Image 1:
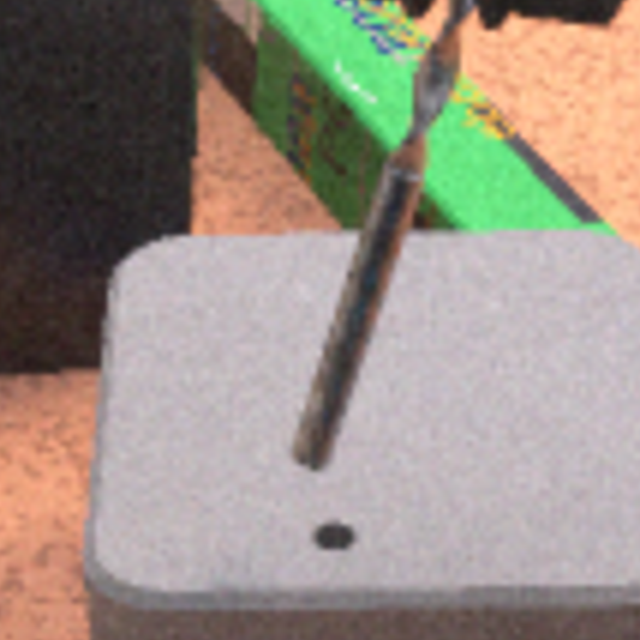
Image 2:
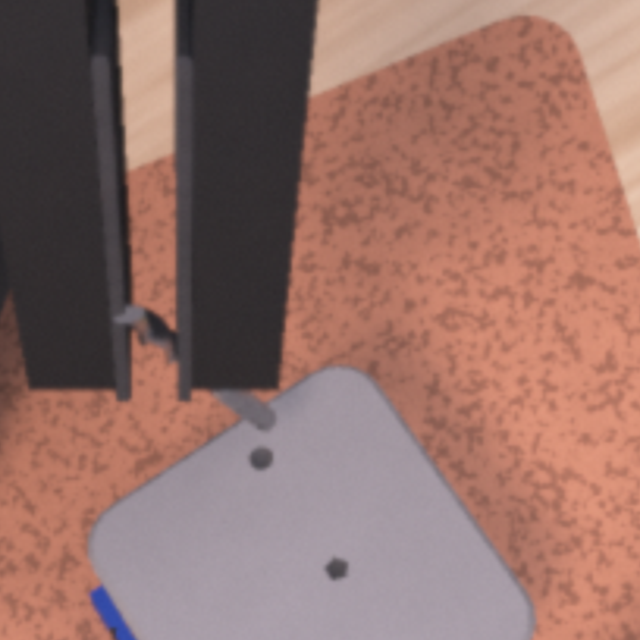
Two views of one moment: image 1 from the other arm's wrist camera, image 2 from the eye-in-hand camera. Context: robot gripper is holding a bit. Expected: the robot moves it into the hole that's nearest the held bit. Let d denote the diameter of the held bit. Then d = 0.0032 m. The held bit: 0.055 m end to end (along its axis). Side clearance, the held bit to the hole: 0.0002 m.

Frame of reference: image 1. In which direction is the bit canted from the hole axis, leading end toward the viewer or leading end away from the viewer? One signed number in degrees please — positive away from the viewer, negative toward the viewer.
-11
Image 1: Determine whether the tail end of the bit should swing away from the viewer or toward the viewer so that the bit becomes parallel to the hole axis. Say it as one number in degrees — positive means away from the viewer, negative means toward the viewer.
-11
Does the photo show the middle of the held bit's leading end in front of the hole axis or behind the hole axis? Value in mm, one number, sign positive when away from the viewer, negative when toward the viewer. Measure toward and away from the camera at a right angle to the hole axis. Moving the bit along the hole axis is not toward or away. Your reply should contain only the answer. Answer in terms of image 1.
-0.7
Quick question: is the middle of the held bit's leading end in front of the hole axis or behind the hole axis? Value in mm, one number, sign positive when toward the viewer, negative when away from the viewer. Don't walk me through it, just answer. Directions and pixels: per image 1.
+0.7
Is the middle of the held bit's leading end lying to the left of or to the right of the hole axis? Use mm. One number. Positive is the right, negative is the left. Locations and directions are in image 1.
-1.9
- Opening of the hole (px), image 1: (333, 536)
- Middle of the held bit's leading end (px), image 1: (308, 461)
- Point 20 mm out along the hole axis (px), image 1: (330, 323)
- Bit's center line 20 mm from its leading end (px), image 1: (386, 224)
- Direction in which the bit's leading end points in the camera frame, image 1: [-0.29, 0.82, 0.50]
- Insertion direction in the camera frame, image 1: [0.02, 0.74, 0.67]
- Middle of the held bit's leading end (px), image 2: (266, 419)
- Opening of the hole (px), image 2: (261, 458)
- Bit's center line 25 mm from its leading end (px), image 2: (216, 381)
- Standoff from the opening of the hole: 7.9 mm
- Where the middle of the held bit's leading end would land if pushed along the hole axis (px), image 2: (269, 447)
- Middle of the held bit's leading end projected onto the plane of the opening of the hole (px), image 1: (310, 542)
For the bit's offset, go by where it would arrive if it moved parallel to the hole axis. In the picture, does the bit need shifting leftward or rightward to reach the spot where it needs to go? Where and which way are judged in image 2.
It needs shifting leftward.
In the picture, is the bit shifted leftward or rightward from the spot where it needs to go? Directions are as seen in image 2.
It's shifted rightward.
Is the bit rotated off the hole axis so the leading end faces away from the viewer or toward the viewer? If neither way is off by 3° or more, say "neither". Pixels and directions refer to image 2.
Away
